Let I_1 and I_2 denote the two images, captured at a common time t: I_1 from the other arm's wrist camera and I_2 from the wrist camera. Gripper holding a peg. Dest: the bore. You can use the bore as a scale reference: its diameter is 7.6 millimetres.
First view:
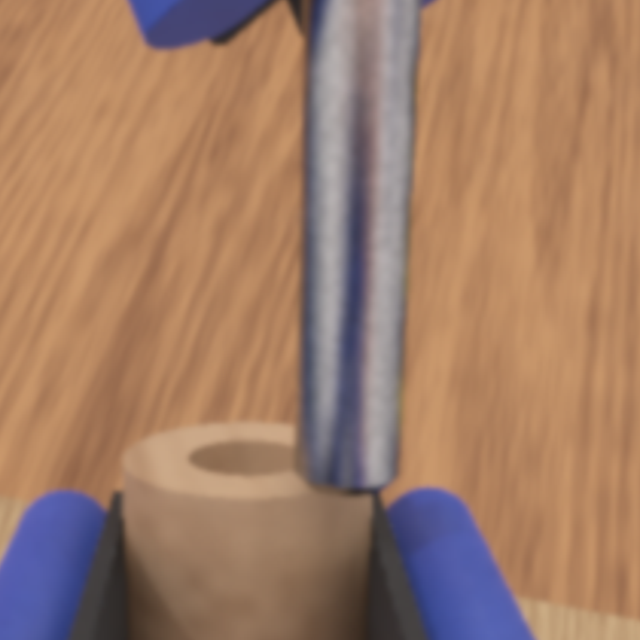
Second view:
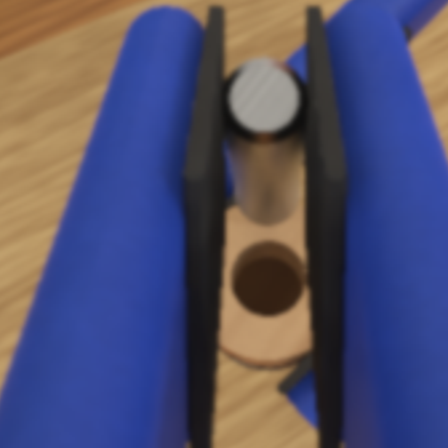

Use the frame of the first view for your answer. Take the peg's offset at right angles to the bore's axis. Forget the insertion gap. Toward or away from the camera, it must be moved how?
Away from the camera
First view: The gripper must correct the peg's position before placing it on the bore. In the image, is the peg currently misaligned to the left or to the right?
To the right
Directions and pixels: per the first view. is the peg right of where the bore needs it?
yes
